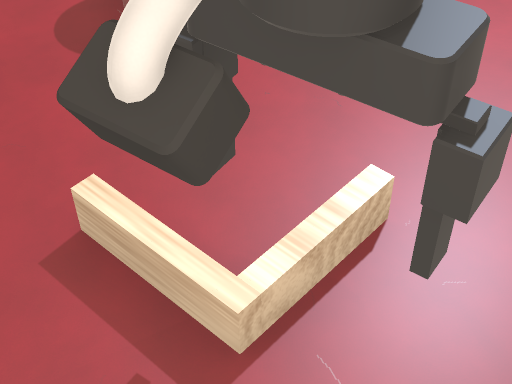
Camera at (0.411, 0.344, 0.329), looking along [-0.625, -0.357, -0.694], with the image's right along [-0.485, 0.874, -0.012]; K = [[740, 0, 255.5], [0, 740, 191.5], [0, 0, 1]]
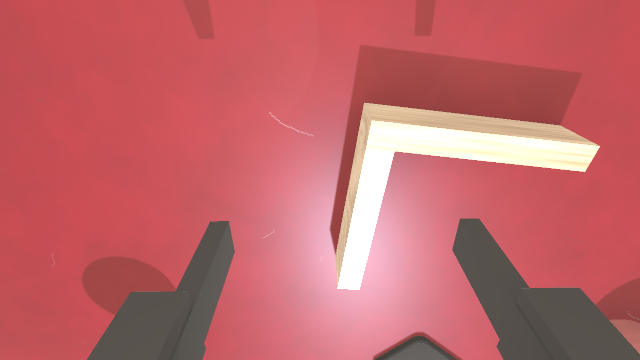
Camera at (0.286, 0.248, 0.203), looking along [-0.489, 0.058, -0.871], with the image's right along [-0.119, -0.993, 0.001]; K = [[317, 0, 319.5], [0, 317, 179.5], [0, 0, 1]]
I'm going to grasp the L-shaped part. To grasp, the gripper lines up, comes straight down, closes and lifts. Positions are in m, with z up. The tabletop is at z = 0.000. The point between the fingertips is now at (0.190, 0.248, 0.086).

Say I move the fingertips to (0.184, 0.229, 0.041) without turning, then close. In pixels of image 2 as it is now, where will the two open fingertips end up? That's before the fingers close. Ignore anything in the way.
(284, 192) and (459, 190)

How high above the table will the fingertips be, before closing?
0.041 m

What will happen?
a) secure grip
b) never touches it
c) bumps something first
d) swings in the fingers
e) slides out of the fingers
b
